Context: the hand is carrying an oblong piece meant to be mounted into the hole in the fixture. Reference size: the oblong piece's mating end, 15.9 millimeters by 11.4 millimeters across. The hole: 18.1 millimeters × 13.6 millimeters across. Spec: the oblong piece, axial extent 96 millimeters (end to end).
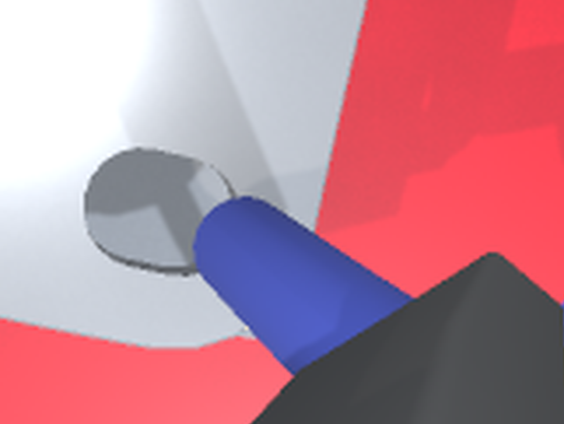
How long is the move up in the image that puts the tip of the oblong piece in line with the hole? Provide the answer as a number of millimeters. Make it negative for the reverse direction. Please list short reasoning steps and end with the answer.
Tip at (259, 260), hole at (162, 212)
Gap along the axis ≈ 6.4 mm
Pushed straight in, it lands at (246, 249)
Its miss has a component of 39.6 px down in the image
Scale that way ≈ 8.67 px/mm
Offset = 39.6 / 8.67 = 4.6 mm
Answer: 4.6
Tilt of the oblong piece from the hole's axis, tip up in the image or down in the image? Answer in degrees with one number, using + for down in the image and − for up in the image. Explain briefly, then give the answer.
Tip at (259, 260)
20 mm back along its center line: (318, 310)
If it were straight, that would be at (310, 303)
The difference has a component of 7.2 px down in the image
At about 10.35 px/mm, that's 7.2 / 10.35 = 0.7 mm
Its rear end leans asin(0.7 / 20) = 2° that way, so its tip points up in the image
Answer: -2
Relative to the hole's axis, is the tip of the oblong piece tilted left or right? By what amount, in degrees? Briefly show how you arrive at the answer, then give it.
Tip at (259, 260)
20 mm back along its center line: (318, 310)
If it were straight, that would be at (310, 303)
The difference has a component of 7.6 px right
At about 10.34 px/mm, that's 7.6 / 10.34 = 0.7 mm
Its rear end leans asin(0.7 / 20) = 2° that way, so its tip points left
Answer: Left, 2°
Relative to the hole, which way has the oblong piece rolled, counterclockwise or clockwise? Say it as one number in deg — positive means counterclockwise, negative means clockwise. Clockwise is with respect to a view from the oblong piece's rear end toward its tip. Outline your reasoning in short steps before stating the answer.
Across its tip, its midline runs from (227, 300) to (291, 220)
Matched to the hole, that would run from (249, 309) to (270, 210)
So it's rolled about 28° clockwise
Answer: -28
